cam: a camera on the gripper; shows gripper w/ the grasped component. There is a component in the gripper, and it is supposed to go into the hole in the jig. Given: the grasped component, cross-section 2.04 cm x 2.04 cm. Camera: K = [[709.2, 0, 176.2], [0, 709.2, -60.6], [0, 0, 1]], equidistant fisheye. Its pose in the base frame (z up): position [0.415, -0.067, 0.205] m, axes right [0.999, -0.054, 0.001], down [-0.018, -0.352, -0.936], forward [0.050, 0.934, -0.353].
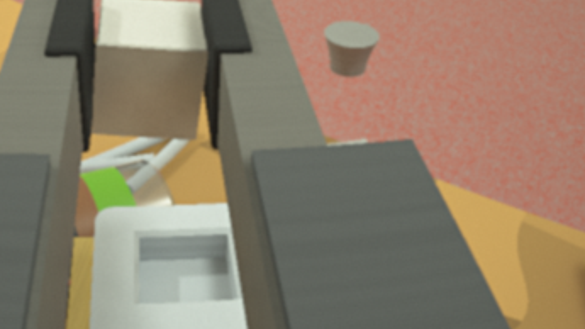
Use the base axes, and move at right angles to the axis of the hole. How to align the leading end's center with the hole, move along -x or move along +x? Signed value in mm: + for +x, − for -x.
8.8
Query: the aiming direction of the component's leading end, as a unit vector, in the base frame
[-0.10, 0.00, -1.00]
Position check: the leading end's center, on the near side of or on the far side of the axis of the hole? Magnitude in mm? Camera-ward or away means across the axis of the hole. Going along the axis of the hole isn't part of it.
5.5 mm to the far side
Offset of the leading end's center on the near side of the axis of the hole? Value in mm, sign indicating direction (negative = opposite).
-5.5
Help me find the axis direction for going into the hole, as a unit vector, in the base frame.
[0.00, 0.00, -1.00]
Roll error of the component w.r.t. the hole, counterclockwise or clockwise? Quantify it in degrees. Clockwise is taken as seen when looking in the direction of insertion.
0 degrees
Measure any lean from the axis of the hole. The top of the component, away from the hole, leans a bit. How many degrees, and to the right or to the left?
6° to the right
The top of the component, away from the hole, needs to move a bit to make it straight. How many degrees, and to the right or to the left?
6° to the left
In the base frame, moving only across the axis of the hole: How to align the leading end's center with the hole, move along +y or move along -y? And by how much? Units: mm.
5.8 mm -y
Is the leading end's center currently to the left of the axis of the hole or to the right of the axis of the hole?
Left
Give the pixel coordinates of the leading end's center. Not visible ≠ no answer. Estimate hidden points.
[143, 109]
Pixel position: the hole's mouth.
[186, 264]
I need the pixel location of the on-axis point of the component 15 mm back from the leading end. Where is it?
[149, 47]
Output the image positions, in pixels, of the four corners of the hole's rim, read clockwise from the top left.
[138, 233], [227, 230], [238, 296], [139, 300]
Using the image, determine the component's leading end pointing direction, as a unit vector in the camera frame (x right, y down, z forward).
[-0.10, 0.93, 0.35]
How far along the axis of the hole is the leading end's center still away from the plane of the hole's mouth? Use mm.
41.0 mm
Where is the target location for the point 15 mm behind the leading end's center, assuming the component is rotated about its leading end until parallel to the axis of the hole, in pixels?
[142, 46]
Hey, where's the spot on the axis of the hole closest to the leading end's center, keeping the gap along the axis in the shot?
[187, 124]
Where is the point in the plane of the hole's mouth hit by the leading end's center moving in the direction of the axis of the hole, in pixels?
[147, 248]
